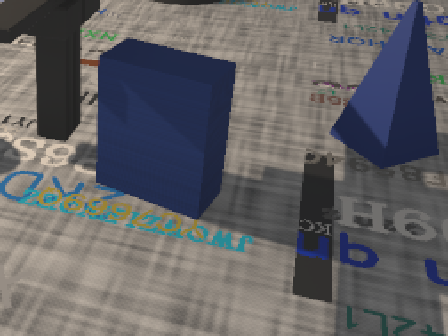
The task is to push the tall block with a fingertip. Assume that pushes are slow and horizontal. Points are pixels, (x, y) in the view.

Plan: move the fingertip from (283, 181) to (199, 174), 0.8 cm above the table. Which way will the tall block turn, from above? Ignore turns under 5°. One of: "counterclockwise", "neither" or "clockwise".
neither
